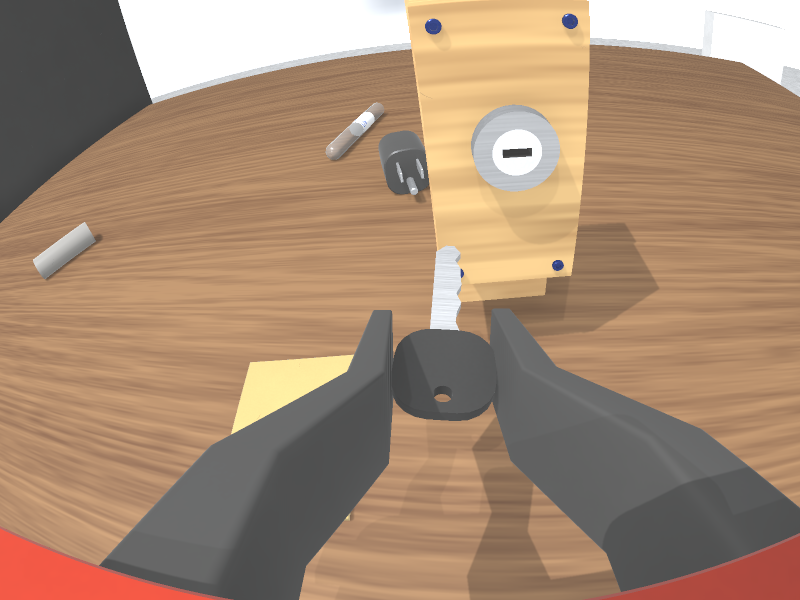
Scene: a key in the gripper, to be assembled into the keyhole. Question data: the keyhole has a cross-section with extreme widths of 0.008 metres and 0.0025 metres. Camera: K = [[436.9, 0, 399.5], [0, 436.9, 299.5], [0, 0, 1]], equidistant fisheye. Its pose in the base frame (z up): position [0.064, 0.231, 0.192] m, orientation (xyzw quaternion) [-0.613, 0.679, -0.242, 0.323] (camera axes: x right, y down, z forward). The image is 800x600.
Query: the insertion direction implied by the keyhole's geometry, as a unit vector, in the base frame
[1.00, -0.07, 0.00]
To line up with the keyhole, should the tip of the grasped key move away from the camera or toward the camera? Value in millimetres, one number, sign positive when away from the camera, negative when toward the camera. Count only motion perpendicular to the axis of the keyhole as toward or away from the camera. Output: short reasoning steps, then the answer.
Tip at [450, 248], keyhole at [517, 152]
Gap along the axis ≈ 6.8 mm
Pushed straight in, it lands at [448, 235]
Its miss has a component of 64.5 px away from the camera
Scale that way ≈ 3.09 px/mm
Offset = 64.5 / 3.09 = 20.9 mm
=> -20.9
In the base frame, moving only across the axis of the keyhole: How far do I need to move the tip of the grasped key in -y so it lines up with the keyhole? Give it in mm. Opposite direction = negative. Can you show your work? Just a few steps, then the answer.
Move right ≈ 24.3 mm, along [-0.07, -0.98, 0.17]
Move away from the camera ≈ -20.8 mm, along [-0.01, -0.17, -0.98]
y: 24.3 × -0.98 + -20.8 × -0.17 = -20.3 mm
=> +20.3
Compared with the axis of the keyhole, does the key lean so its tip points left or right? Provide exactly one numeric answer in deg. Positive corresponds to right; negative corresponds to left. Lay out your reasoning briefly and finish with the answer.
Tip at [450, 248]
50 mm back along its center line: [442, 400]
If it were straight, that would be at [462, 398]
The difference has a component of 20.2 px left
At about 4.91 px/mm, that's 20.2 / 4.91 = 4.1 mm
Its rear end leans asin(4.1 / 50) = 5° that way, so its tip points right
=> +5
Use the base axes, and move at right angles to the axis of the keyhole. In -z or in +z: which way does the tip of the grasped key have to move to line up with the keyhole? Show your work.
Move right ≈ 24.3 mm, along [-0.07, -0.98, 0.17]
Move away from the camera ≈ -20.8 mm, along [-0.01, -0.17, -0.98]
z: 24.3 × 0.17 + -20.8 × -0.98 = 24.5 mm
=> +z
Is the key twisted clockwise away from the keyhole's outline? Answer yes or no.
Yes
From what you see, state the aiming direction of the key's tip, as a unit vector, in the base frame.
[0.99, -0.15, 0.01]
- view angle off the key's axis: 37°
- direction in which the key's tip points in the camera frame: [0.11, -0.69, 0.71]
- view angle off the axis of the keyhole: 27°
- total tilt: 5°
